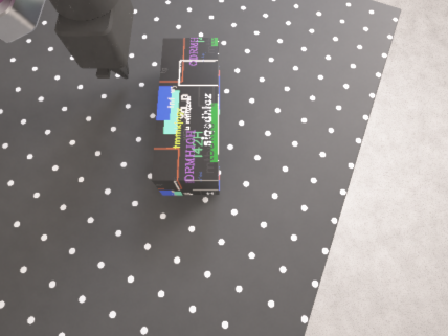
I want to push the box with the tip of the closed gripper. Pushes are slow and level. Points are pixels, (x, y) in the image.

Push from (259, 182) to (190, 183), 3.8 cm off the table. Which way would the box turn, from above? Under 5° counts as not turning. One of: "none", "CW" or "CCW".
CW
